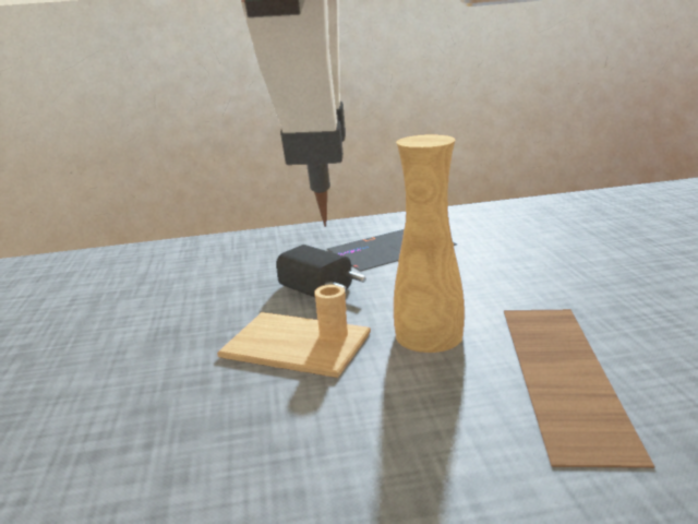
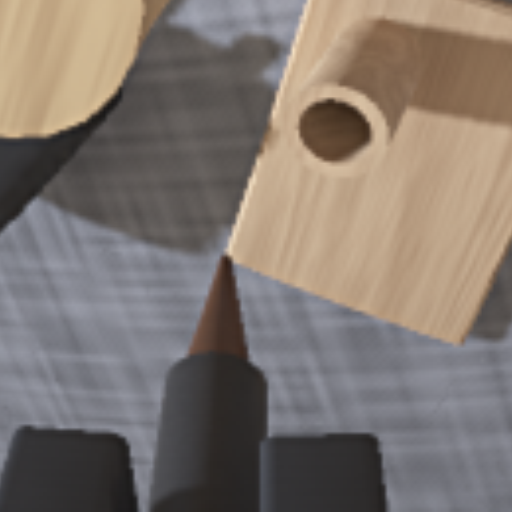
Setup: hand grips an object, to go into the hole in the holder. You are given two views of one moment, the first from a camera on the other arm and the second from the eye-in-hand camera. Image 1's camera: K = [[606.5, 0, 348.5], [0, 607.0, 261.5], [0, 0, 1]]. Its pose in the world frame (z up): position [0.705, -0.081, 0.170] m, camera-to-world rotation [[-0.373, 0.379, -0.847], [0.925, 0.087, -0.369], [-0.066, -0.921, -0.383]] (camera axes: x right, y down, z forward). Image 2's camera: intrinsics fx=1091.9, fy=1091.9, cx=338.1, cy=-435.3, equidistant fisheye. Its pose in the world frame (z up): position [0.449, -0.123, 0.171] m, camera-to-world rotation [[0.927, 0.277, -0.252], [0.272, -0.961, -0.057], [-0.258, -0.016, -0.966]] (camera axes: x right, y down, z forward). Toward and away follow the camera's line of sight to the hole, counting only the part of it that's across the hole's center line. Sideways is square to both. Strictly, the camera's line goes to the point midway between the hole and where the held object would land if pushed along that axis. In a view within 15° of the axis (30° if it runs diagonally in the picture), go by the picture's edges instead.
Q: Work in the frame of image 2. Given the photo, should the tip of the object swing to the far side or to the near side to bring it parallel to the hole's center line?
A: near side
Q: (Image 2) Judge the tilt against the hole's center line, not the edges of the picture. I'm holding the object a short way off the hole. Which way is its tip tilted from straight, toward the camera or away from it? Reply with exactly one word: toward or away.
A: away
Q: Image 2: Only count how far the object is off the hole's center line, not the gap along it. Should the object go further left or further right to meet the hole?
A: right
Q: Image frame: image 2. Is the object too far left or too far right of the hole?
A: left
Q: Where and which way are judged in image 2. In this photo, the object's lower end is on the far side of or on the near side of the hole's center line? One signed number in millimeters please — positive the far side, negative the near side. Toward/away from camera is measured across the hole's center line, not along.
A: 1.6
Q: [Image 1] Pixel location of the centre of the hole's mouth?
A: (329, 291)
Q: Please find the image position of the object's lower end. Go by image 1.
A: (325, 226)
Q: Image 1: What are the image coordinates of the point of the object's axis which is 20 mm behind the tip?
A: (321, 194)
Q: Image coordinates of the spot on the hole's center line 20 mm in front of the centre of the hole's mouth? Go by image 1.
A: (326, 257)
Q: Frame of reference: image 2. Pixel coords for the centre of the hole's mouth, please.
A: (335, 132)
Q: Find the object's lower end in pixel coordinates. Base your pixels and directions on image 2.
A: (226, 259)
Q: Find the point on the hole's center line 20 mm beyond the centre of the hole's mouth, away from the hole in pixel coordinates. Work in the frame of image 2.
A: (295, 199)
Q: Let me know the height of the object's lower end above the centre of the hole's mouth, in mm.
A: 36.2 mm
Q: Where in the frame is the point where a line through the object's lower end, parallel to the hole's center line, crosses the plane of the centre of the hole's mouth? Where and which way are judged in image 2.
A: (311, 129)
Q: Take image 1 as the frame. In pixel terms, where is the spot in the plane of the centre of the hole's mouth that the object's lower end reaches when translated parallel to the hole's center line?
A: (330, 288)
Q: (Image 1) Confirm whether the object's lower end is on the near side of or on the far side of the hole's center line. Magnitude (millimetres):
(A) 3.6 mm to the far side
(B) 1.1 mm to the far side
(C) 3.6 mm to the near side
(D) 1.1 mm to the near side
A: A
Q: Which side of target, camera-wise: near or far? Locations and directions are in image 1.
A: Far.
